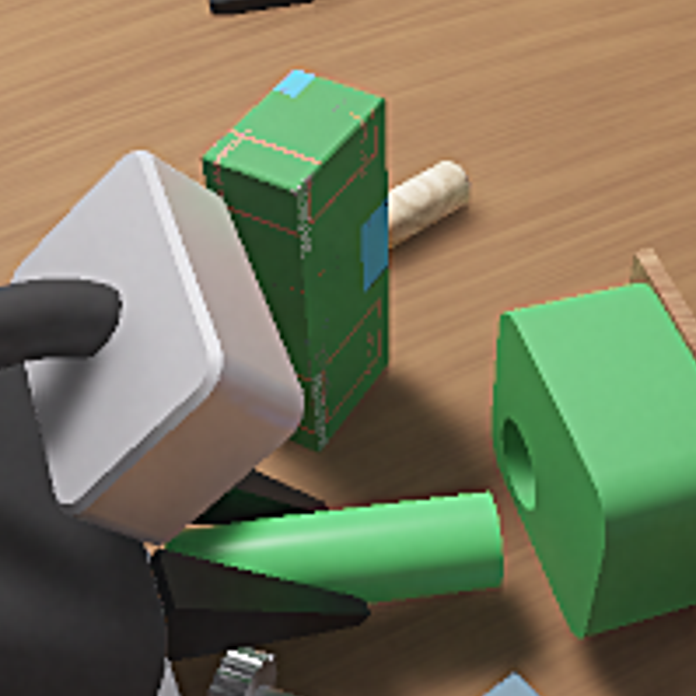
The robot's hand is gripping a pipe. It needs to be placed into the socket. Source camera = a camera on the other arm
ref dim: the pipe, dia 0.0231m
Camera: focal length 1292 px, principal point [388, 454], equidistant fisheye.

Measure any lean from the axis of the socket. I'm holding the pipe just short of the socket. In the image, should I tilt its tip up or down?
Up

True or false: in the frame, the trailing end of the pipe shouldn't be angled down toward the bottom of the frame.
False

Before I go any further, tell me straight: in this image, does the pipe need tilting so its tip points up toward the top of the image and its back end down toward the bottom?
Yes

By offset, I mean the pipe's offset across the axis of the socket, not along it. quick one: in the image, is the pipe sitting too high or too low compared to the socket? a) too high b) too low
b

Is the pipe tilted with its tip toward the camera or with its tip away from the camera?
It's tilted 4° with its tip toward the camera.

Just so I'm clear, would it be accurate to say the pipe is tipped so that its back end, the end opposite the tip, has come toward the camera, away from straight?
No
